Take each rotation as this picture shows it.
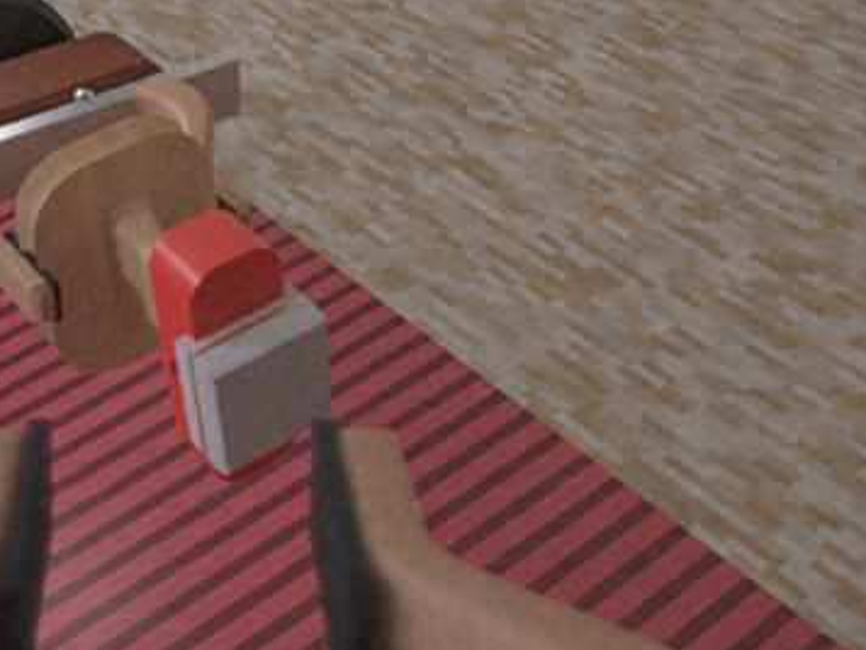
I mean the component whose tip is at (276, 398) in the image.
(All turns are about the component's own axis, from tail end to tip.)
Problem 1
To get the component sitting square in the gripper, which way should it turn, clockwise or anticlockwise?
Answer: clockwise
